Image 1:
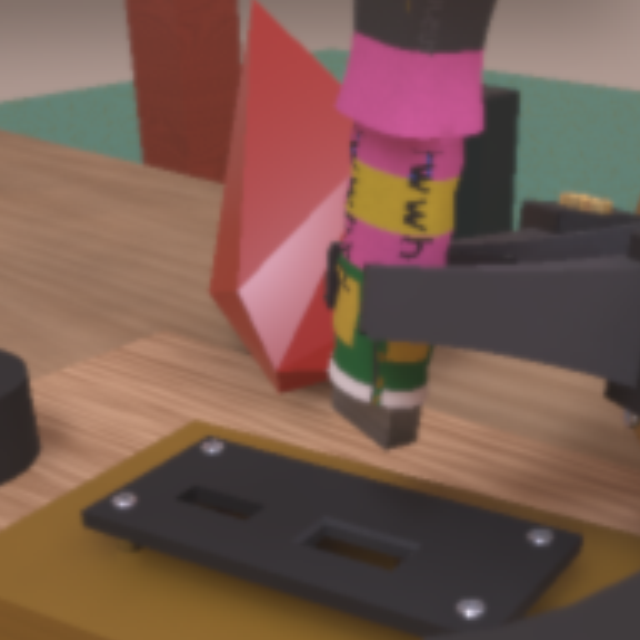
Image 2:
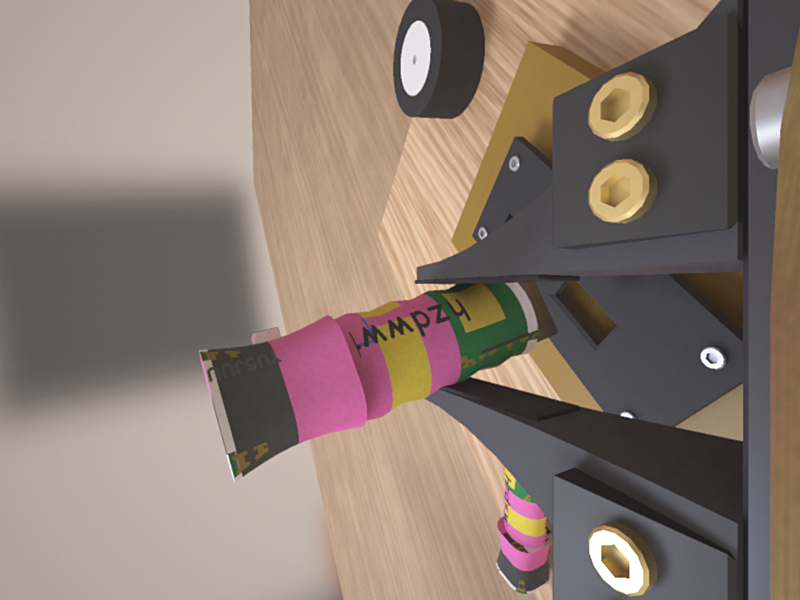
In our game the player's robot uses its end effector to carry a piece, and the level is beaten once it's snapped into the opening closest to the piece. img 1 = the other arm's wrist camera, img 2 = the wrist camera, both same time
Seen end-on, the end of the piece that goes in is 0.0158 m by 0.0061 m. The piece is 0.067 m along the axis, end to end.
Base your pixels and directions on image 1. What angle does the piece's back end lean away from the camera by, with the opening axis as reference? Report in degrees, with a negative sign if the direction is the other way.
-4
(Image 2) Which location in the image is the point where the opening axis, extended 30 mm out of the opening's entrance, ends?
(484, 329)
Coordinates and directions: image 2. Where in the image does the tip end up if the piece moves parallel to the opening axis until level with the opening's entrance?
(593, 292)
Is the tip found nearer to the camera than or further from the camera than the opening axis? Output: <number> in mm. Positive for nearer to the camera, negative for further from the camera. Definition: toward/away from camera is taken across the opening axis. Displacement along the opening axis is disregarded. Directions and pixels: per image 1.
-5.2
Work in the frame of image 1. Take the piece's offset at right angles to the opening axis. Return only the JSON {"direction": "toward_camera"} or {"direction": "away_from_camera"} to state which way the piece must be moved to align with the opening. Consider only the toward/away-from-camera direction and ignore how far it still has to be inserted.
{"direction": "toward_camera"}
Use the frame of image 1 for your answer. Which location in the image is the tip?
(373, 426)
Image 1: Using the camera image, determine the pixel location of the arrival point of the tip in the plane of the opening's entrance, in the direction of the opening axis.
(373, 527)
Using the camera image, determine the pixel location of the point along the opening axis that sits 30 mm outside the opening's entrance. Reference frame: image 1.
(353, 372)
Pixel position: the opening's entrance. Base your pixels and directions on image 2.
(580, 309)
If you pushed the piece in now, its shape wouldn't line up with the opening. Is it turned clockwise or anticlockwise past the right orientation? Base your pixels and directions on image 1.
It's turned clockwise past it.
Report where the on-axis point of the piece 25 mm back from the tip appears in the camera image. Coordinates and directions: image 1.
(390, 277)
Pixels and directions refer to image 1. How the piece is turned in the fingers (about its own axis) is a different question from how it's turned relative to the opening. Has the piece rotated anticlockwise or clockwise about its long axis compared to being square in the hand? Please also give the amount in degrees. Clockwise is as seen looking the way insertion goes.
21° anticlockwise
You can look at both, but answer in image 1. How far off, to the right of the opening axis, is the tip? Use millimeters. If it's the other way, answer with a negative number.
2.9
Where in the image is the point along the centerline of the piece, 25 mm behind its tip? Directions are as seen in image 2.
(447, 334)
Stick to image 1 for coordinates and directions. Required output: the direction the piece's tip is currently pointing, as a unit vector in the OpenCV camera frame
[-0.11, 0.79, 0.60]
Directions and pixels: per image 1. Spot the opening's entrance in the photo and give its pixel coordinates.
(356, 542)
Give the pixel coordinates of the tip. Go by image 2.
(534, 303)
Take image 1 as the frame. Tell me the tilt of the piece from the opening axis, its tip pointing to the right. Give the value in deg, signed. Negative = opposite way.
-6
